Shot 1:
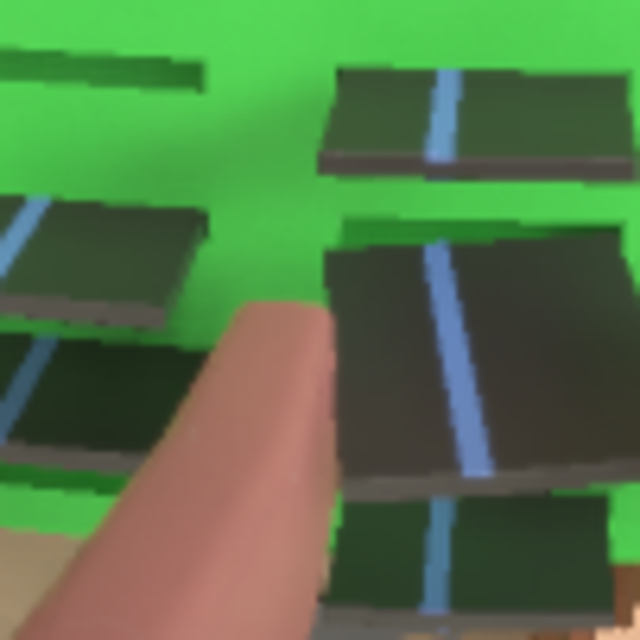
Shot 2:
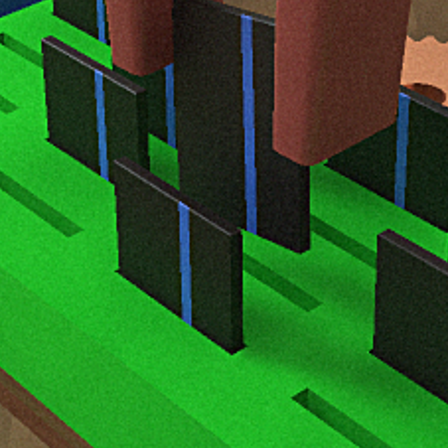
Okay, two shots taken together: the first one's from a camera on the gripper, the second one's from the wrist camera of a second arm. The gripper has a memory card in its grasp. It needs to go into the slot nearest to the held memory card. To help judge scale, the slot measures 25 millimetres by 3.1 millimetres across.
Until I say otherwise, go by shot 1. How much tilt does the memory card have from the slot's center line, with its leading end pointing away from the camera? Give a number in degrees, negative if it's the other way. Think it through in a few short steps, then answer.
If it were straight, the memory card would be seen about 25° from end-on
It's seen about 31° from end-on
Its rear end leans 31 - 25 = 6° away from the camera, so its leading end points towards the camera
So: -6

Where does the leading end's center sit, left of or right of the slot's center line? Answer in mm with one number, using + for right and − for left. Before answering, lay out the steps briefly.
Leading end at [470, 250], slot at [480, 236]
Gap along the axis ≈ 8.9 mm
Pushed straight in, it lands at [473, 209]
Its miss has a component of 9.0 px left
Scale that way ≈ 11.61 px/mm
Offset = 9.0 / 11.61 = 0.8 mm
So: -0.8

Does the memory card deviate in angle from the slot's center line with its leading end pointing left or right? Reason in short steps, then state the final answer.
Leading end at [470, 250]
30 mm back along its center line: [518, 465]
If it were straight, that would be at [458, 430]
The difference has a component of 61.9 px right
At about 15.03 px/mm, that's 61.9 / 15.03 = 4.1 mm
Its rear end leans asin(4.1 / 30) = 8° that way, so its leading end points left
So: Left

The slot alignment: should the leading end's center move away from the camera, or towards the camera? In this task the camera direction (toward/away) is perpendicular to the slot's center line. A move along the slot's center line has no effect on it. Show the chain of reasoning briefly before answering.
Shot 1: leading end at [470, 250], slot at [480, 236]
Shot 2: leading end at [242, 225], slot at [253, 267]
Let g be the gap along the axis, d the offset away from shot 1's camera, and s the offset to the right in shot 1
s ≈ -0.8 mm
In shot 1 it looks 1.3 mm out along the axis: 0.41 g + 0.91 d + 0.01 s = 1.3
In shot 2 it looks 5.8 mm out along the axis: 0.8 g + 0.39 d + 0.45 s = 5.8
Solving: g = 9.0 mm, d = -2.6 mm
So: Away

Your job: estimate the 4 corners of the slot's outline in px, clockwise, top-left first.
[336, 215], [625, 222], [624, 253], [336, 247]

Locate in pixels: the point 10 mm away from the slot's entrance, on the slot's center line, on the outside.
[478, 284]

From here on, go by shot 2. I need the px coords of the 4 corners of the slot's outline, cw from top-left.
[187, 233], [203, 225], [323, 303], [307, 312]

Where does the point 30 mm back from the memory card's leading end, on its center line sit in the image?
[236, 24]

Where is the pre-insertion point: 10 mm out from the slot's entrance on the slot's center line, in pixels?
[252, 209]

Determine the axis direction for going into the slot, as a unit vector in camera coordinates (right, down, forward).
[0.09, 0.88, 0.47]

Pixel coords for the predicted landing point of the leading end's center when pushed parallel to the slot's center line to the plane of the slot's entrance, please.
[243, 276]

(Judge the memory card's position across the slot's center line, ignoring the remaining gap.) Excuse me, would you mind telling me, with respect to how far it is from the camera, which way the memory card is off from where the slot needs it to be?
Too near the camera

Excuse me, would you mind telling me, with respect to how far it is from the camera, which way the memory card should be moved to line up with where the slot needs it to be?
Farther from the camera
